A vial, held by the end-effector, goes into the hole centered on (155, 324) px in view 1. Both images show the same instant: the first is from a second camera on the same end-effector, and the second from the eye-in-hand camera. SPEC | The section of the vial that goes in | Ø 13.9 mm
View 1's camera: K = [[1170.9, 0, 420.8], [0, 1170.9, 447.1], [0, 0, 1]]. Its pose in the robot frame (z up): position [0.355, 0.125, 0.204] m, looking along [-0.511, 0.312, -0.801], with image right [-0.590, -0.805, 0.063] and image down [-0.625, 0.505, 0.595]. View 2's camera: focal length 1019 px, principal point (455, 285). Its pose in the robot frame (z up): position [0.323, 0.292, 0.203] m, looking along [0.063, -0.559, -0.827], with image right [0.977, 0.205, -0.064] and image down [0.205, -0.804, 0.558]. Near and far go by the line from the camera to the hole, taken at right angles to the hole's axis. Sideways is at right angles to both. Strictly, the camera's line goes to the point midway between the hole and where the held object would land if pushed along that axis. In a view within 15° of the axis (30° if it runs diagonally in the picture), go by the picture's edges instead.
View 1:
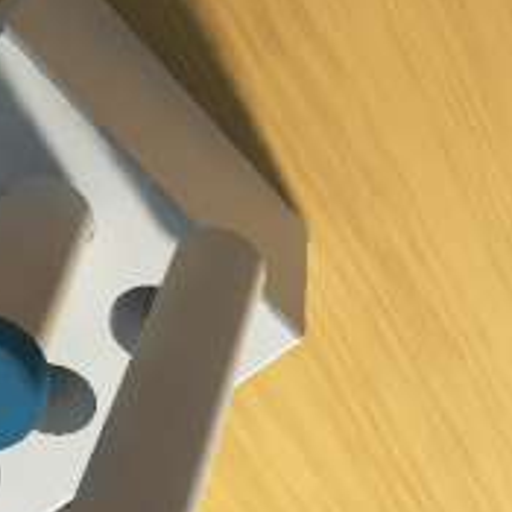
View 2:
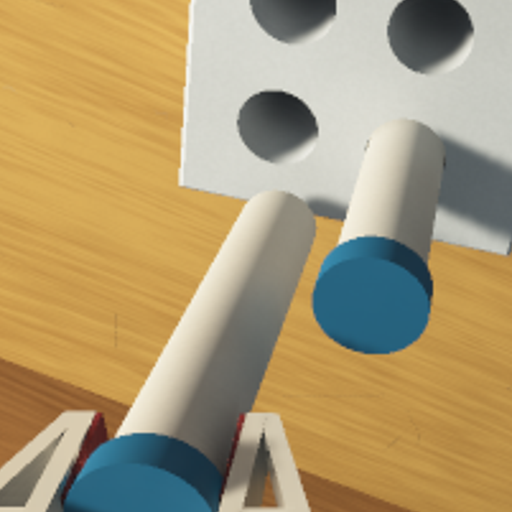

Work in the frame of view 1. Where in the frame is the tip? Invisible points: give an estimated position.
(220, 264)
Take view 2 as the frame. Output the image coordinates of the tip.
(279, 223)
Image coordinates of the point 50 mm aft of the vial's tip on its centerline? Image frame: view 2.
(214, 363)
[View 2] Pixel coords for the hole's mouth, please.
(277, 128)
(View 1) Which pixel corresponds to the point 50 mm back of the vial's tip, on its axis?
(141, 491)
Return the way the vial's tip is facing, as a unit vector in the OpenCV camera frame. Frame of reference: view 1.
[0.06, -0.65, 0.76]
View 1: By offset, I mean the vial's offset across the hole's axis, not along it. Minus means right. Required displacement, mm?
7.9 mm
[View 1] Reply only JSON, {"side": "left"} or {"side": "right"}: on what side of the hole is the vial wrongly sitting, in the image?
{"side": "right"}
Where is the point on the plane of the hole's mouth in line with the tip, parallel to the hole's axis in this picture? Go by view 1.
(222, 251)
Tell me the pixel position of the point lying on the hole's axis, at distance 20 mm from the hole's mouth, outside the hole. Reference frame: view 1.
(138, 395)
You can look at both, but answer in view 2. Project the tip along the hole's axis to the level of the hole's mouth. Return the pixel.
(284, 212)
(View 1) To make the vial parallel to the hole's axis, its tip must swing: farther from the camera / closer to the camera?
farther
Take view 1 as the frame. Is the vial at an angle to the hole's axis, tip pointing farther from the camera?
no
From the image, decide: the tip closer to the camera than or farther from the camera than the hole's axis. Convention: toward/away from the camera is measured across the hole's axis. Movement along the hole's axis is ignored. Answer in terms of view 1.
closer
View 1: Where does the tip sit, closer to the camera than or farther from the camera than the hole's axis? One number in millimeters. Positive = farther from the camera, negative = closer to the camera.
-15.3
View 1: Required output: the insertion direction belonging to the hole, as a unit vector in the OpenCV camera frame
[-0.06, -0.59, 0.80]
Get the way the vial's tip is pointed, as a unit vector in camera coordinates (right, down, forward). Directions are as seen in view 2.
[0.02, -0.44, 0.90]
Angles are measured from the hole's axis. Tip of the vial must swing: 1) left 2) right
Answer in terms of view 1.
1
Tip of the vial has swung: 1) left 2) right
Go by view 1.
2
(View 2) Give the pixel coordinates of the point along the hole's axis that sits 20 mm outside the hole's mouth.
(251, 181)
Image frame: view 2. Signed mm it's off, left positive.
-7.1 mm
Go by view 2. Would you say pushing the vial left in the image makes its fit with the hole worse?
No
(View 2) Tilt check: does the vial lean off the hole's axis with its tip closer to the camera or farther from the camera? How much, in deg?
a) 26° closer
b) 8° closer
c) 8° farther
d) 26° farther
c
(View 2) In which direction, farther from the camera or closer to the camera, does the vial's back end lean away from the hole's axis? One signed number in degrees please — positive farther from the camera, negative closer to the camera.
-8
